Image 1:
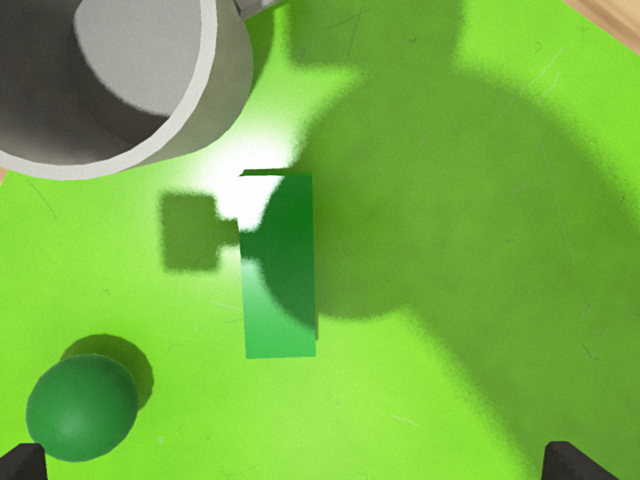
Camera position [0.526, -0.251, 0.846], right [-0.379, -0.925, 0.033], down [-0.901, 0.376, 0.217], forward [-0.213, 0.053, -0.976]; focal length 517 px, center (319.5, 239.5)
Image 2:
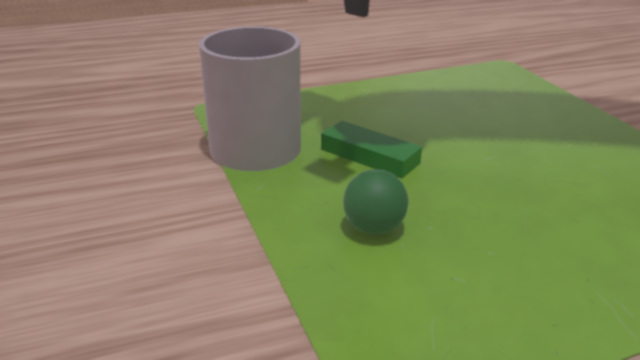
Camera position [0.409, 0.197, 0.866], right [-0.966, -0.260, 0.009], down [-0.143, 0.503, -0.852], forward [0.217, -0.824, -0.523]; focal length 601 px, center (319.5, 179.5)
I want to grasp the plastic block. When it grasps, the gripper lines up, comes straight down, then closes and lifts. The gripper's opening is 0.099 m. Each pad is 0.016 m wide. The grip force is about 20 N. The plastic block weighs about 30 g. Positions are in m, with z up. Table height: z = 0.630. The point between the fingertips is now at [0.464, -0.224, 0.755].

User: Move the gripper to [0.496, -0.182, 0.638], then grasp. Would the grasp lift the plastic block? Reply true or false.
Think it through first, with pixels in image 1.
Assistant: Open fingertips: [52, 258] and [295, 261]
Their height above the table: 0.008 m
Way in: a finger hits the plastic block at [296, 280].
Answer: false

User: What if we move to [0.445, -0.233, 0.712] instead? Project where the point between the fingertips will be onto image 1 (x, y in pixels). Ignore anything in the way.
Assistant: [352, 417]

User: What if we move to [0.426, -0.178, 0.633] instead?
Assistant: [237, 398]
